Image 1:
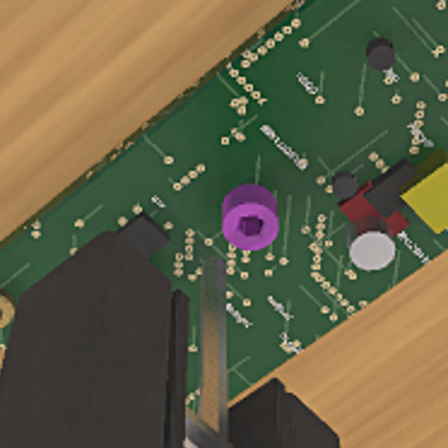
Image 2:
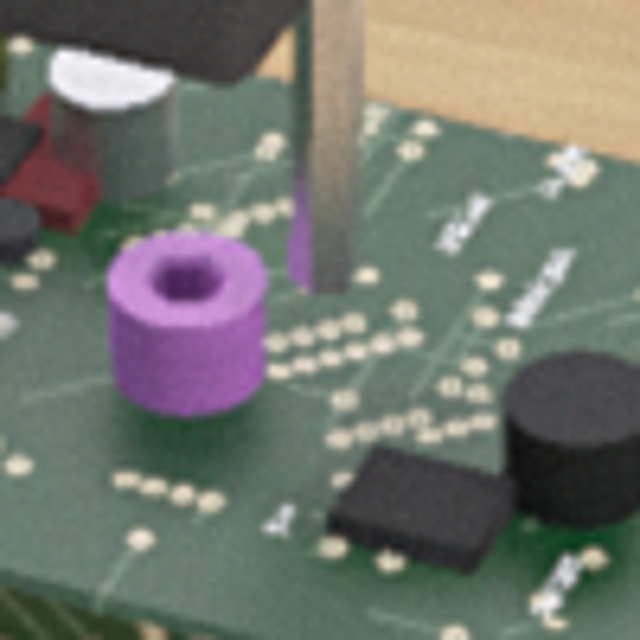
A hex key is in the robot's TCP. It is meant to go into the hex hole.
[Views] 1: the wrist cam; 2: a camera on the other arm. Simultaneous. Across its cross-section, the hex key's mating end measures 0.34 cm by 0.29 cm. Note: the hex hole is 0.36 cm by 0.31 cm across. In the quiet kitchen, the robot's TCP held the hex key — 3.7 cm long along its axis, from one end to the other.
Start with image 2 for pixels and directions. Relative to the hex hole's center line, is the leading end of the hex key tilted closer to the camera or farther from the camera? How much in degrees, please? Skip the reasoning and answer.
0 degrees
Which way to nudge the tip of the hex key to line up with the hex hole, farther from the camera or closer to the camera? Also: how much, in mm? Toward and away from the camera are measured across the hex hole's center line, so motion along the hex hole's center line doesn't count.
2.5 mm farther
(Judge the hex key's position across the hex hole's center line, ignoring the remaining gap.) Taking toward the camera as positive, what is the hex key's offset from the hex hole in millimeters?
2.5 mm
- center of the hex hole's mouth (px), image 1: (250, 227)
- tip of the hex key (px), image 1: (213, 264)
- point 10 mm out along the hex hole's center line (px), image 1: (252, 269)
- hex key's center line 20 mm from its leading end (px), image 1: (212, 359)
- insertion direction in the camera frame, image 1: [0.00, -0.46, 0.89]
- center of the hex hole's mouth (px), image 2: (187, 279)
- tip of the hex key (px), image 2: (325, 278)
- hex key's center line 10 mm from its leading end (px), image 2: (326, 96)
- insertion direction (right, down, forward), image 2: [0.04, 0.67, 0.74]
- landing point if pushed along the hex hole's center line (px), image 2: (325, 309)
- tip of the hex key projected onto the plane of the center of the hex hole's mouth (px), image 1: (213, 257)
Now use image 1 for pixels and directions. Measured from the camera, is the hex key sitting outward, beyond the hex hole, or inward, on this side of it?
Outward
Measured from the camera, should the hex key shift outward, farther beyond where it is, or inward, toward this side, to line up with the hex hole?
Inward
